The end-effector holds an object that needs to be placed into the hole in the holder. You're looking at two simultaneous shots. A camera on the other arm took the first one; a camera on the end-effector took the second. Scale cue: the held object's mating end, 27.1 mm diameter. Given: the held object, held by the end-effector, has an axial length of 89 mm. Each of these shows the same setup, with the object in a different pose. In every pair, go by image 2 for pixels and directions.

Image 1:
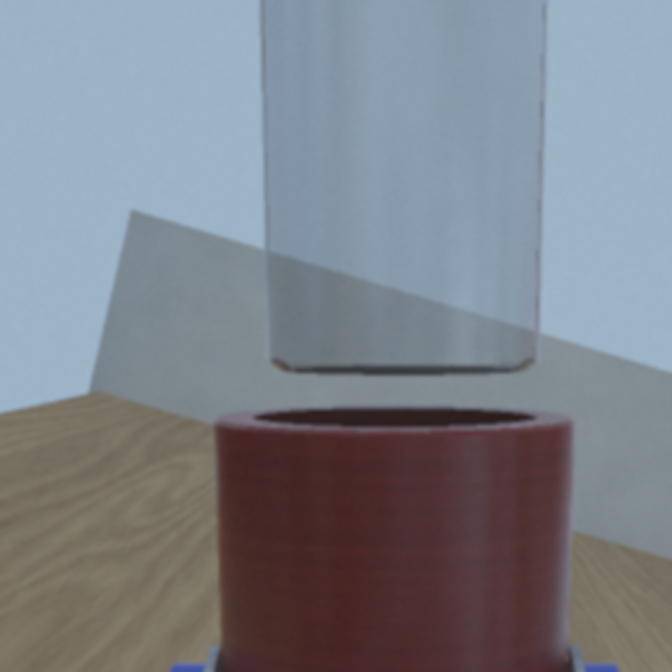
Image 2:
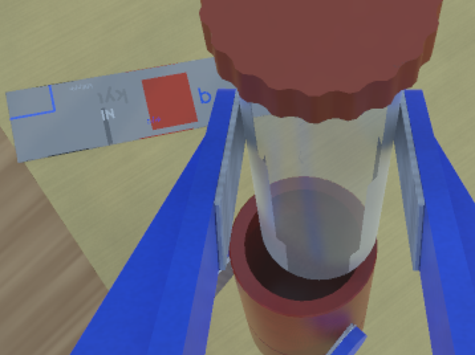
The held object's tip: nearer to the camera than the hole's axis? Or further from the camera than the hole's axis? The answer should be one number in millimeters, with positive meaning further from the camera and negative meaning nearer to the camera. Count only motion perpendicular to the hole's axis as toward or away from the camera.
3
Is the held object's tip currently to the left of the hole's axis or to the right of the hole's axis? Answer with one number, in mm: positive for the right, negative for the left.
4
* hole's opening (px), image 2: x=303, y=243

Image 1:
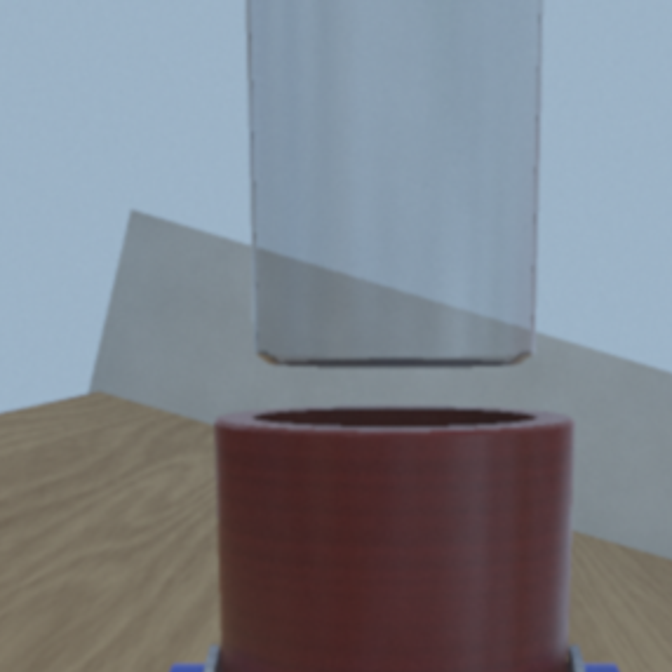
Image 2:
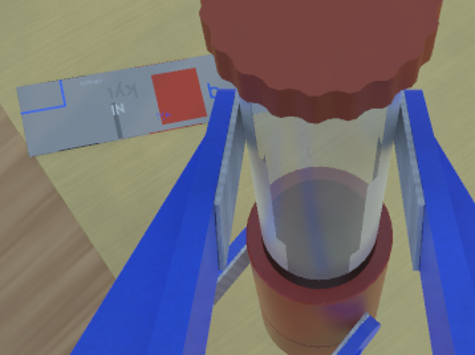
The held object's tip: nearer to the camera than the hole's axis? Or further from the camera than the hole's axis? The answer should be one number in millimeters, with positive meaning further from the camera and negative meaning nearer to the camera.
0
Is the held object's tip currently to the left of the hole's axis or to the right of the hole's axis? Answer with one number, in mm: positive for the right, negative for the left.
0
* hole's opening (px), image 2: x=319, y=232

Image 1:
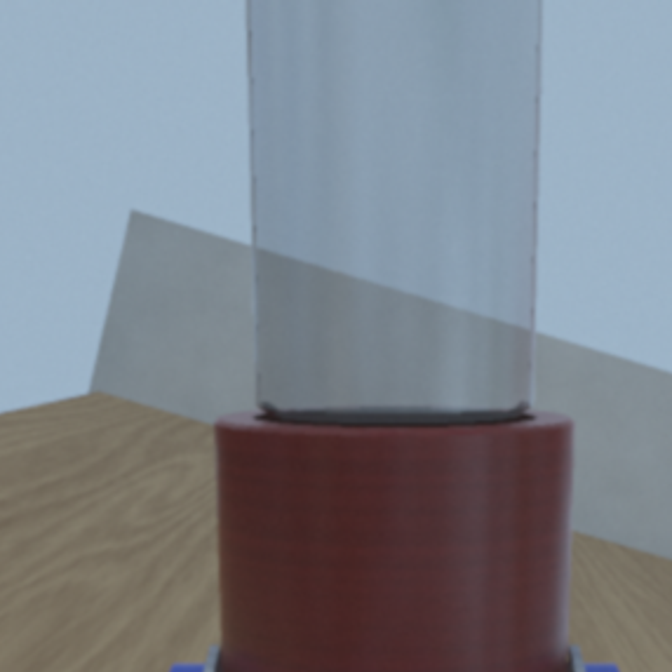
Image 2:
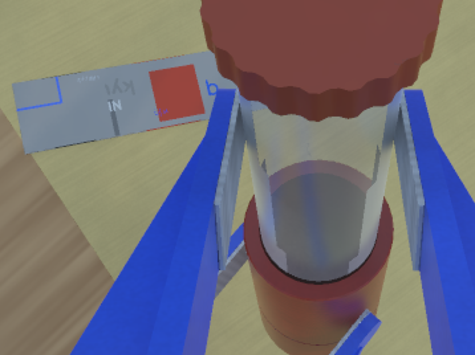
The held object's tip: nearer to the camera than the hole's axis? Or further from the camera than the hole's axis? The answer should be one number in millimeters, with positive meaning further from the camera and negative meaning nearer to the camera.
0
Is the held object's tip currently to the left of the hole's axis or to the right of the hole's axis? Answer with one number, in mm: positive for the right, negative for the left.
0
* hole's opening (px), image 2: x=318, y=226

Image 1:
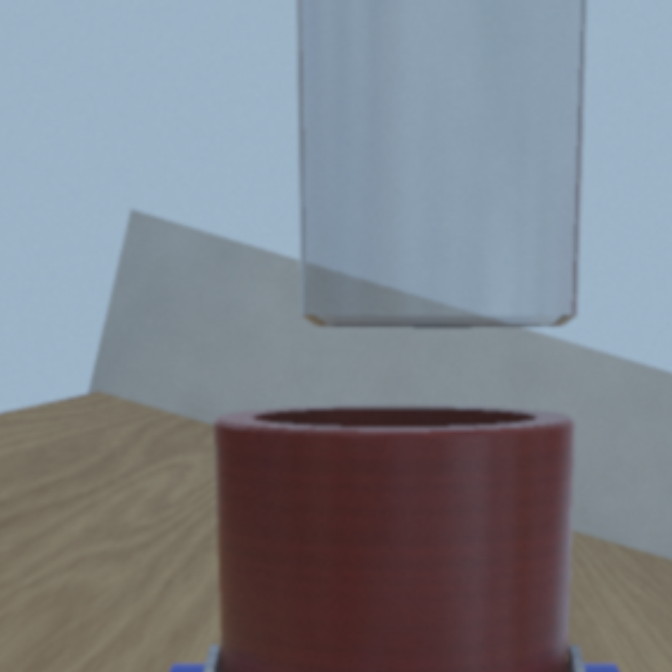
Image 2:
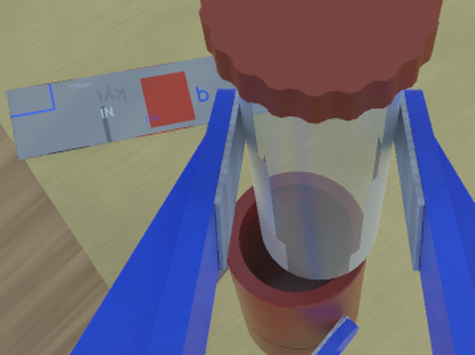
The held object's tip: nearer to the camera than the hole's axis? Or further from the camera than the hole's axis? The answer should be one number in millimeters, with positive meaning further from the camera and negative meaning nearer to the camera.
0
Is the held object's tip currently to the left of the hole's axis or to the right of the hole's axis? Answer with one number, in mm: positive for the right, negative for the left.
6
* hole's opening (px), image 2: x=296, y=236

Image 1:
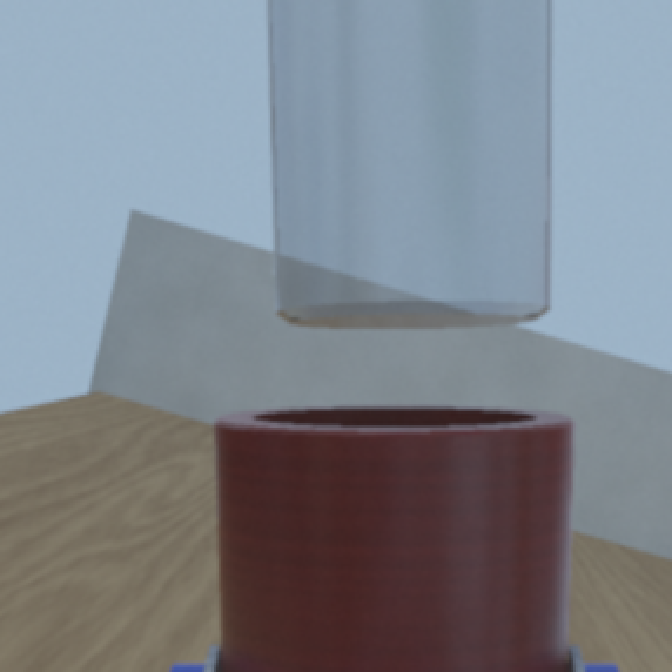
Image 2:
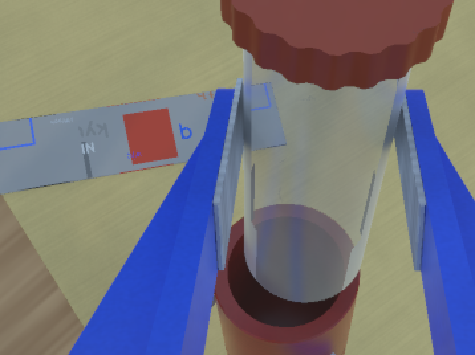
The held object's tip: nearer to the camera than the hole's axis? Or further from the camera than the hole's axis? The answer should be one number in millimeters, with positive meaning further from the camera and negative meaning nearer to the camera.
2
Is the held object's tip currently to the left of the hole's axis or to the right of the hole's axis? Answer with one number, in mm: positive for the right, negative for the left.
4
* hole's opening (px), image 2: x=286, y=269
